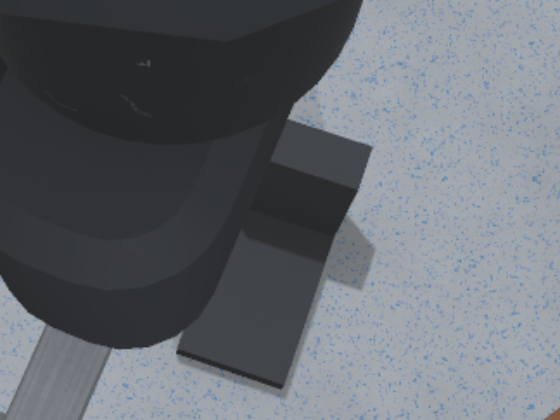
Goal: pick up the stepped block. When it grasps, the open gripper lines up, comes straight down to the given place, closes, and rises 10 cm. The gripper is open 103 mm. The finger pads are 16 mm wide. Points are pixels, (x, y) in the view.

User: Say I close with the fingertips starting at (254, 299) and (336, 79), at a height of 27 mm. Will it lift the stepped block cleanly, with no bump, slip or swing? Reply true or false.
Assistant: true
